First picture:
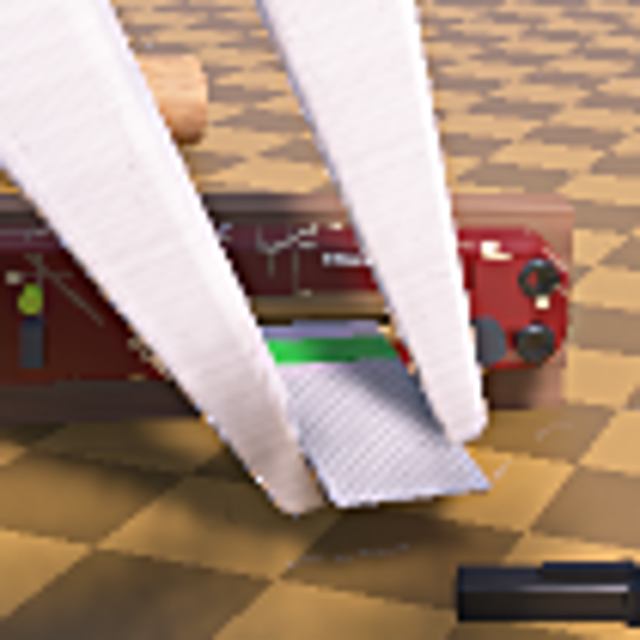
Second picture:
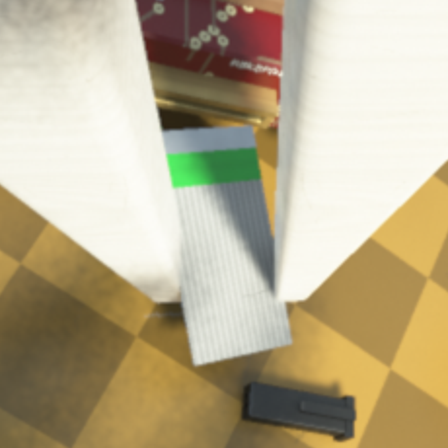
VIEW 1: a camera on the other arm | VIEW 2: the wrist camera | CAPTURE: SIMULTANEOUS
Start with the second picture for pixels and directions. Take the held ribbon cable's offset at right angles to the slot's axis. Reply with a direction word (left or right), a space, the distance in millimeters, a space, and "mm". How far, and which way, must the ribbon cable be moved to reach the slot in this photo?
right 1 mm
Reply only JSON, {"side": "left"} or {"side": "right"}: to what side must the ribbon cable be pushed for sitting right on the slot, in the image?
{"side": "right"}
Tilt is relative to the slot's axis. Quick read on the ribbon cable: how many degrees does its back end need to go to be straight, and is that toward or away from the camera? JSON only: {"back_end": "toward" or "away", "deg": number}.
{"back_end": "toward", "deg": 19}
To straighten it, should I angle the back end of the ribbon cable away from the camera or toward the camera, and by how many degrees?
Toward the camera, 19 degrees
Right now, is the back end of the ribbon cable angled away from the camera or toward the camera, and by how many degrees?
Away from the camera, 19 degrees
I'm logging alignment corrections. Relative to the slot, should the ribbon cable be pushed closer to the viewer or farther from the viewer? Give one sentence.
It should be pushed farther from the viewer.
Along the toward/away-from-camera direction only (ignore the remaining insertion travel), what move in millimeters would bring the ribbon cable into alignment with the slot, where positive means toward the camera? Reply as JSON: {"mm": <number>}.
{"mm": -2}
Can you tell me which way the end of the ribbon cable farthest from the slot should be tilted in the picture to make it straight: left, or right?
Left
